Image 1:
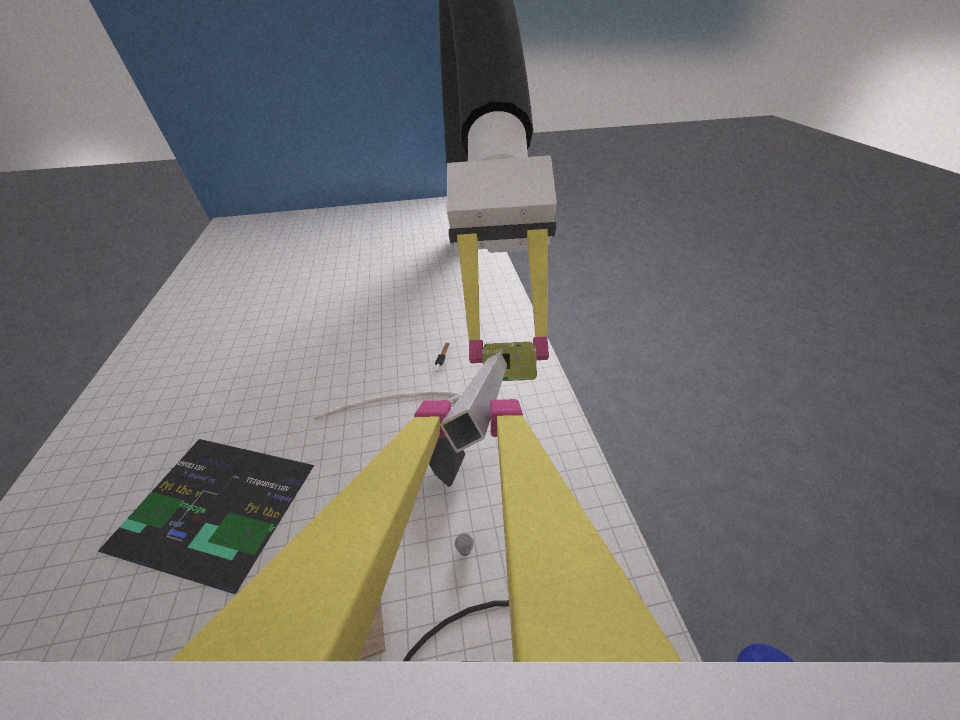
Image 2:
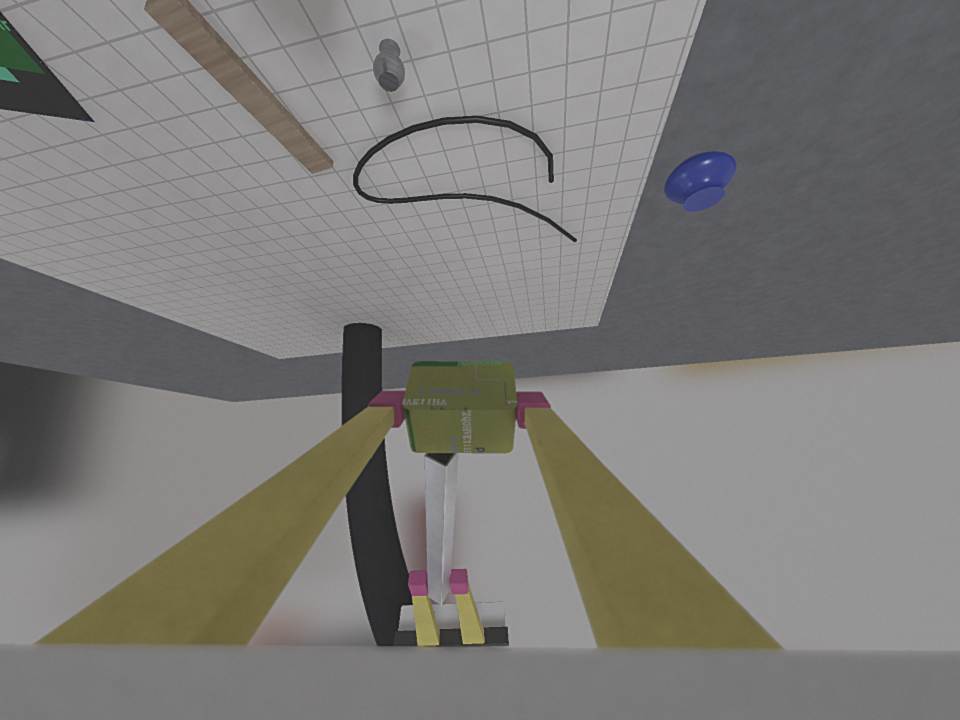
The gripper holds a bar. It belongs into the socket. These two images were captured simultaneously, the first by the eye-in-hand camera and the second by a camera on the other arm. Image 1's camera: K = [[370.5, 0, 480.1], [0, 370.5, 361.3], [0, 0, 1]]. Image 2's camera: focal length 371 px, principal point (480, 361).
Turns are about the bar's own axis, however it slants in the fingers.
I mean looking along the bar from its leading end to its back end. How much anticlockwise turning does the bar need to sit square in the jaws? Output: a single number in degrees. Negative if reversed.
+29
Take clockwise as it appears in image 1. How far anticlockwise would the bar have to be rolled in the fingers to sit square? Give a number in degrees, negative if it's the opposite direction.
-29
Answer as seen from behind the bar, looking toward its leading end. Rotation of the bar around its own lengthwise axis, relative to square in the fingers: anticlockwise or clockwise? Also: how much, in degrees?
29° anticlockwise
